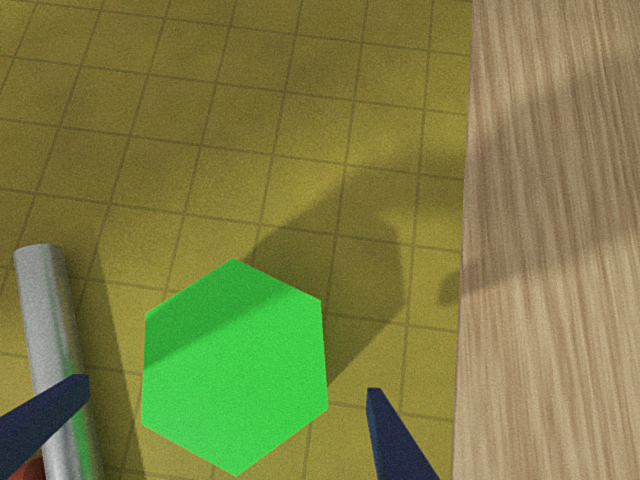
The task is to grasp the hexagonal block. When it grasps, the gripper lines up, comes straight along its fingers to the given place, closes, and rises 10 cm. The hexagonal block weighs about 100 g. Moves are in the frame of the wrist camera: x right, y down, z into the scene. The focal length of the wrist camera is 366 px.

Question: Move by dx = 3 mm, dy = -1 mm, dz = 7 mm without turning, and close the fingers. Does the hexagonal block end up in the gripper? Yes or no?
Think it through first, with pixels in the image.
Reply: Open fingertips: [112, 375] and [373, 387]
Their height above the table: 36 mm
Way in: clear.
The fingers overlap it by 7 mm from their tips.
Width at the pads: 58 mm
Once gripped, the pads press on it head-on.
Weight: about 100 g
Center of mass: [245, 355]
The pads can hold that.
Answer: Yes

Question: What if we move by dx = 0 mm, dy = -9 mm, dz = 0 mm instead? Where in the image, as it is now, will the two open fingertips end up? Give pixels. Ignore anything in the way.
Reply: [89, 355] and [366, 368]

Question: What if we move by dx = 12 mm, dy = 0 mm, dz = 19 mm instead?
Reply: [155, 364] and [391, 375]
